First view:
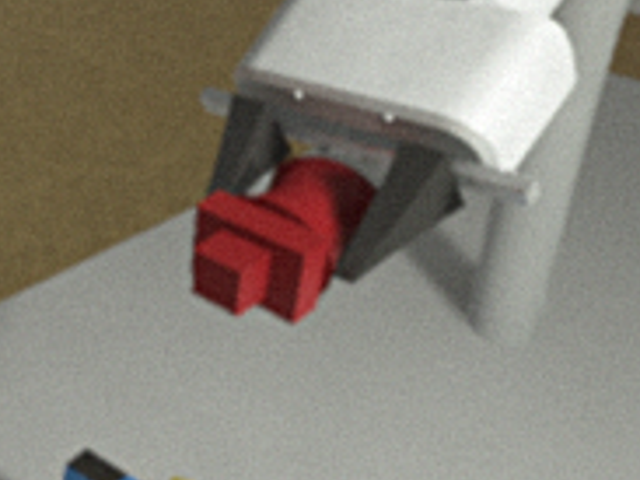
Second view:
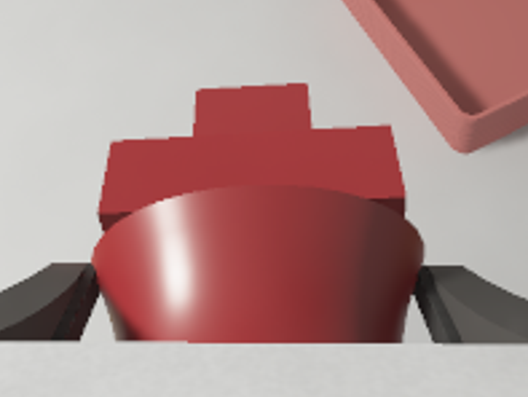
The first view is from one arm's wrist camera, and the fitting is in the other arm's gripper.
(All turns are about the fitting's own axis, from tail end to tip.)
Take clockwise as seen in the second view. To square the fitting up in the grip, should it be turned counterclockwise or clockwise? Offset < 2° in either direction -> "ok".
Clockwise
